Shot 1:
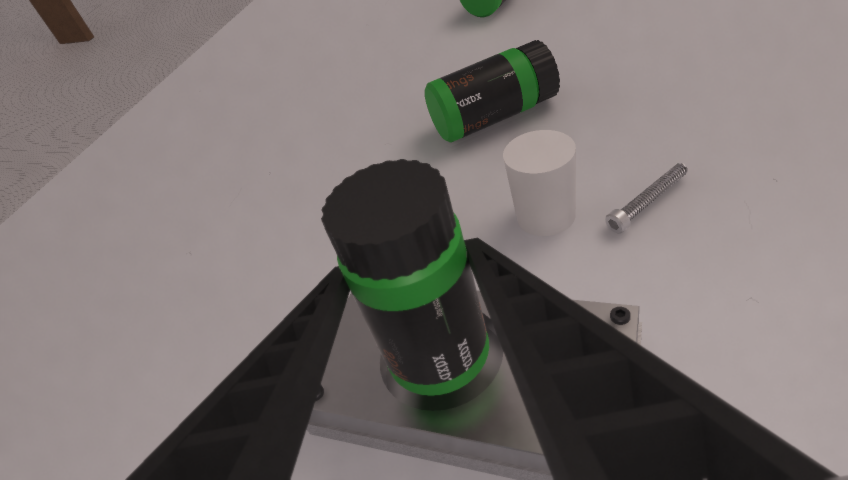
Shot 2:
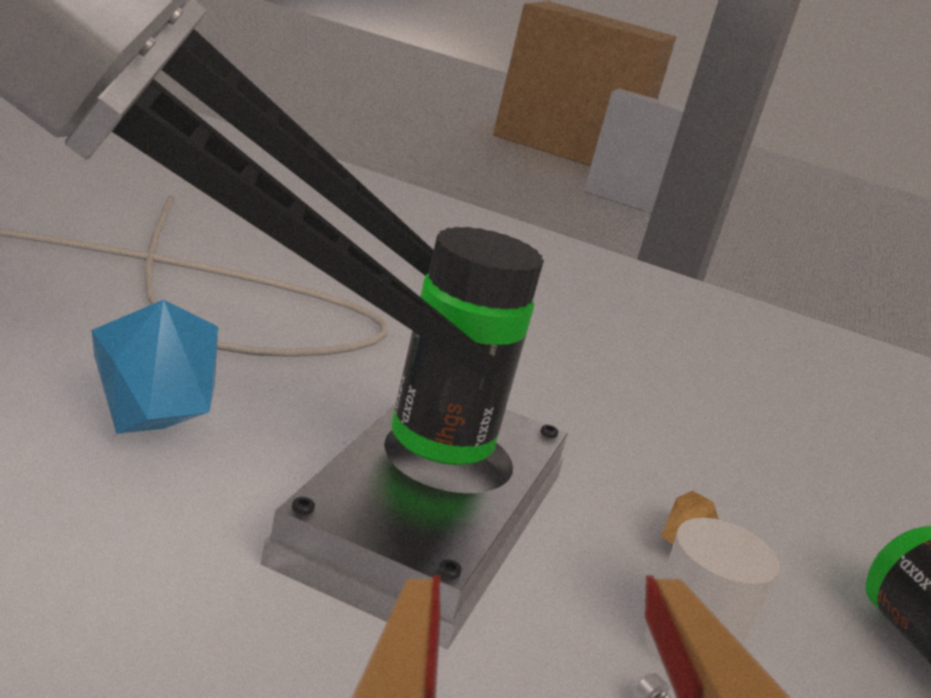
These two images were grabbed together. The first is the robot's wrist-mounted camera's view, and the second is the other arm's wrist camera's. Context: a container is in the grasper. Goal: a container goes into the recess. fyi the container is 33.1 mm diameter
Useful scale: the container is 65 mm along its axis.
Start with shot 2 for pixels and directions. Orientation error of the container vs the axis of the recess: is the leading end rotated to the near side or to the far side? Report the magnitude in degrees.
0°
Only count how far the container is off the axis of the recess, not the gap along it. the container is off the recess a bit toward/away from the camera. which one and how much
toward, 0.6 mm
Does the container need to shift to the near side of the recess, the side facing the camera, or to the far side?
far
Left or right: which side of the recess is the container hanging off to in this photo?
left
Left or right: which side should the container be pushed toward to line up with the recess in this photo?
right
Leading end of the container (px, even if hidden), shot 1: (438, 352)
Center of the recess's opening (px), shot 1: (440, 352)
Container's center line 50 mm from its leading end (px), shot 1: (398, 241)
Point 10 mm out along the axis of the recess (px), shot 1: (433, 335)
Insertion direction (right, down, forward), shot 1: [0.23, 0.70, 0.67]
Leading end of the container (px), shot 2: (442, 439)
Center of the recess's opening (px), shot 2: (449, 454)
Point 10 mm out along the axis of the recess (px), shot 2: (455, 427)
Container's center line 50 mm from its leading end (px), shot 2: (478, 294)
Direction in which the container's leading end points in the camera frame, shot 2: [-0.22, 0.88, 0.42]
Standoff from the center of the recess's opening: 5.2 mm
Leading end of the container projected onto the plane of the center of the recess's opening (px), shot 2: (438, 453)
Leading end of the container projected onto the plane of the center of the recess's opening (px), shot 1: (441, 361)
